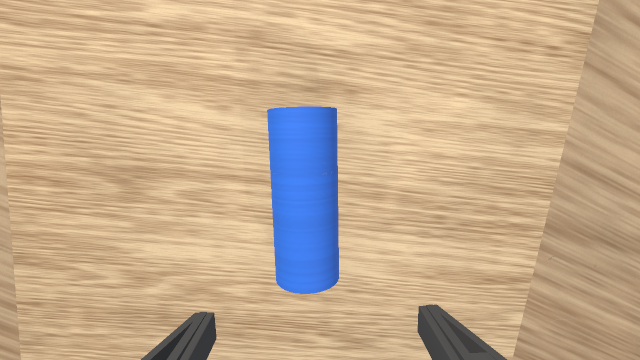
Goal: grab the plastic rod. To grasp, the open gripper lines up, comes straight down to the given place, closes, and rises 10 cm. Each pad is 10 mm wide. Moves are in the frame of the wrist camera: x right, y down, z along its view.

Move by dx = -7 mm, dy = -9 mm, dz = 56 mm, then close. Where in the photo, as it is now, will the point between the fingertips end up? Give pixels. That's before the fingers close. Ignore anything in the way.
[304, 251]

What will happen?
It's held firmly, and lifts cleanly.
